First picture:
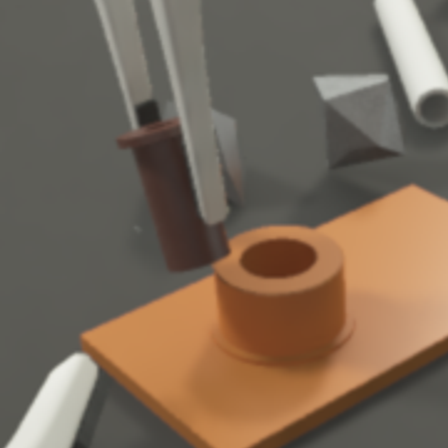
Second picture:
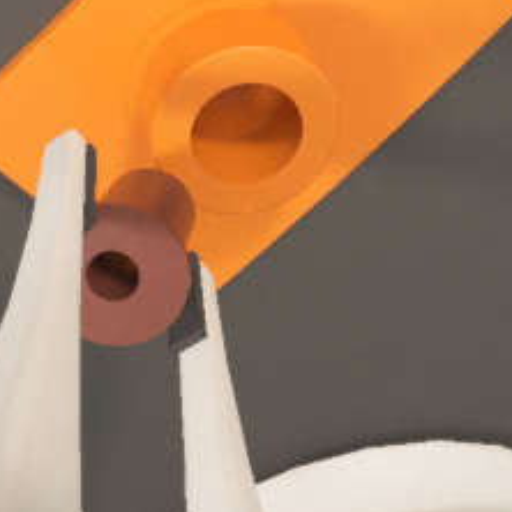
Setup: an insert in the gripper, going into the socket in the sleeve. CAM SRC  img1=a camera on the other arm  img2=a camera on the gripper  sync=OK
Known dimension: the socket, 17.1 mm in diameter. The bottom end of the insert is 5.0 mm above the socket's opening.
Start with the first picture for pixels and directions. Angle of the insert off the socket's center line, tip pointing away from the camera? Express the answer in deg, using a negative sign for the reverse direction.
-18
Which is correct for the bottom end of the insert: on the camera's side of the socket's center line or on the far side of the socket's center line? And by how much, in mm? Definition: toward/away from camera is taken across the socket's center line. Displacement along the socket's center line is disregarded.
Camera's side, 7 mm
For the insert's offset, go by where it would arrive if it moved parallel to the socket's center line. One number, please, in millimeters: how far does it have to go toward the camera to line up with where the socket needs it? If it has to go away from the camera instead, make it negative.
-7 mm
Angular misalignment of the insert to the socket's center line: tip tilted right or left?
Right
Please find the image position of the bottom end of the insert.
(199, 261)
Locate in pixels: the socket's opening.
(278, 258)
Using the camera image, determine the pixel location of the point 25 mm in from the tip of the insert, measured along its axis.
(165, 147)
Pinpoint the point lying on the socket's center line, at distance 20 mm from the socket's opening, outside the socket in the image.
(273, 176)
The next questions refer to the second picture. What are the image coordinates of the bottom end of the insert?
(148, 213)
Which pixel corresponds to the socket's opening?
(246, 134)
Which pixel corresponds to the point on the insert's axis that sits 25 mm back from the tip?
(119, 264)
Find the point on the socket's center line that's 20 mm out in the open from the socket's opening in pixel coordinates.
(275, 201)
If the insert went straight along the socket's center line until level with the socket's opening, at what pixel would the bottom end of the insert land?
(144, 196)
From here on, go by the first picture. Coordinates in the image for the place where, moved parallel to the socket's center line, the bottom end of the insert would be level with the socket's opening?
(201, 281)
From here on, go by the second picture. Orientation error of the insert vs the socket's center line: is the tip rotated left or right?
Right
